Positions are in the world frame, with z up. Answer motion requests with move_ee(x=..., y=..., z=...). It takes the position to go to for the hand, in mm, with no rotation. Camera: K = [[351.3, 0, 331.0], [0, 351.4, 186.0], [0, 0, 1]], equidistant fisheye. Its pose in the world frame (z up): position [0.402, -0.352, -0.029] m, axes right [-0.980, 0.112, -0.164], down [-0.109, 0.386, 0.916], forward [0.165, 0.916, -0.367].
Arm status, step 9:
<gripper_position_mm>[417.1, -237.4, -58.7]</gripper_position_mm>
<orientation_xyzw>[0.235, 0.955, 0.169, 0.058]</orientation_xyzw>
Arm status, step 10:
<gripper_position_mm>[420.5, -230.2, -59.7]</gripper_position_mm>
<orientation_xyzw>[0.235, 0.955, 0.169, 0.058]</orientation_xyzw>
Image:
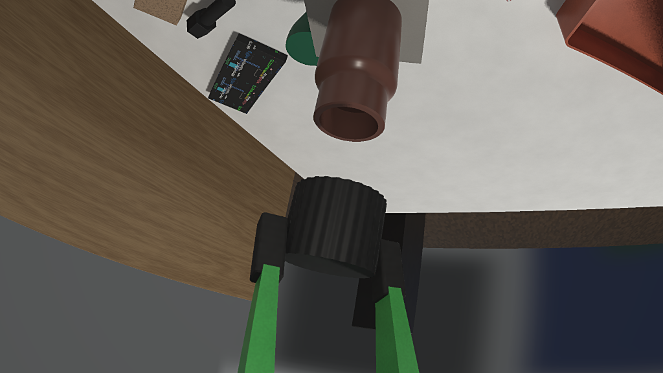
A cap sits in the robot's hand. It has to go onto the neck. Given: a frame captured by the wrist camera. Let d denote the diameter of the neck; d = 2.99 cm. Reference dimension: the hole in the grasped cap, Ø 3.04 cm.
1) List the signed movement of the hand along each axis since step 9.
[3.4, 7.2, -1.0]
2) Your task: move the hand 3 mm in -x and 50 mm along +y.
move_ee(x=417.5, y=-180.2, z=-59.7)
